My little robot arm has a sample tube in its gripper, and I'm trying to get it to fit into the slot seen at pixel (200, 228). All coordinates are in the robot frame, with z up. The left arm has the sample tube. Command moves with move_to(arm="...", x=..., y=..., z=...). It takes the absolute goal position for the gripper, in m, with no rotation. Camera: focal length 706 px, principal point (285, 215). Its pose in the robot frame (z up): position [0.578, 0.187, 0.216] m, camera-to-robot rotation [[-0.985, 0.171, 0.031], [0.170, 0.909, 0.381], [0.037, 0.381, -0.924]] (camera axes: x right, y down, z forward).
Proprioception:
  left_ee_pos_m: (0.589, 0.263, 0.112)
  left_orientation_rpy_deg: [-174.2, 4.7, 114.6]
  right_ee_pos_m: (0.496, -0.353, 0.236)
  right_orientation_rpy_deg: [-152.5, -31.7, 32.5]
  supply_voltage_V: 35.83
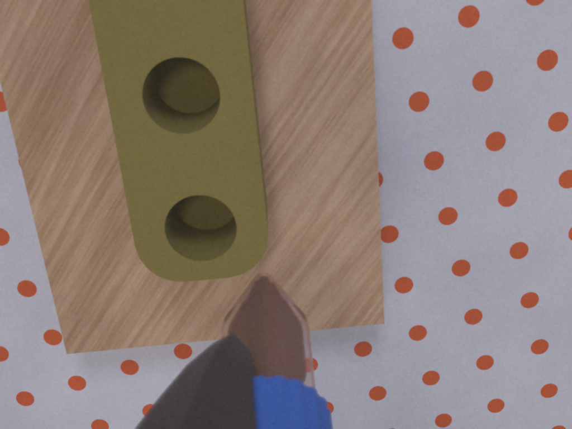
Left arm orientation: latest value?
[-174.2, 4.7, 114.6]
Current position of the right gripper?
(0.496, -0.353, 0.236)
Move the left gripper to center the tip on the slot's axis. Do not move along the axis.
move_to(arm="left", x=0.606, y=0.265, z=0.112)
